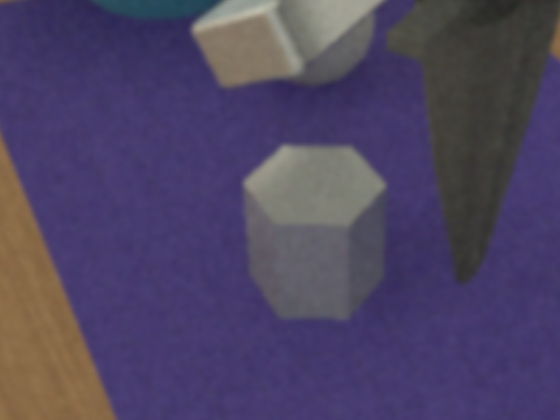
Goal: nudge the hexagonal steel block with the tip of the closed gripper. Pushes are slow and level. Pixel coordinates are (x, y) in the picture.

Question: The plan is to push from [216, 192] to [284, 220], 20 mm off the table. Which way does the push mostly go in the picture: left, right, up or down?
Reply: right

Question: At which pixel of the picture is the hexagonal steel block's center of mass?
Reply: [315, 231]

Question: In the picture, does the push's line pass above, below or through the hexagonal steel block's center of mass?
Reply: Through it

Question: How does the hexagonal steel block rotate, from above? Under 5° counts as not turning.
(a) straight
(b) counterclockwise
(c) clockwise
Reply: a
